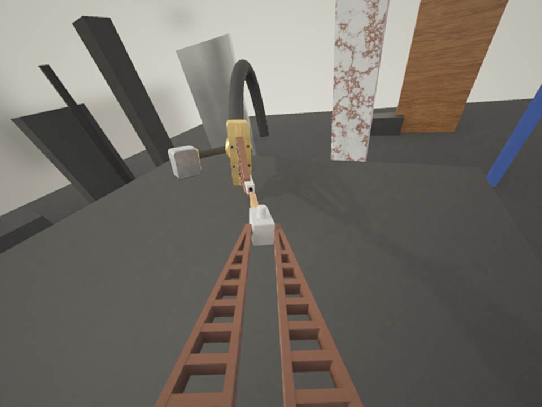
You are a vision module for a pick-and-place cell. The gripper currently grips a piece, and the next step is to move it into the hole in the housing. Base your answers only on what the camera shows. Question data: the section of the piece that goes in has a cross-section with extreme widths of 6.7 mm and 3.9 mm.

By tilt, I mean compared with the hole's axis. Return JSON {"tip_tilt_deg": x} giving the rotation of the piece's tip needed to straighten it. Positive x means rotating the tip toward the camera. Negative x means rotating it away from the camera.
{"tip_tilt_deg": 7}

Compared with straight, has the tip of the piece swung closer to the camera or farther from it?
farther

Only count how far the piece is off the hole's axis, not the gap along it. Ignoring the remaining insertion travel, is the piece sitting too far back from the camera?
Yes.

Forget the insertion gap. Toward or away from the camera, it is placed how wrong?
Too far away from the camera

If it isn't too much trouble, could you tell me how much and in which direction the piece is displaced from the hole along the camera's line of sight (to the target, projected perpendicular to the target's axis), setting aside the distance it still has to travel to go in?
4 mm away from the camera
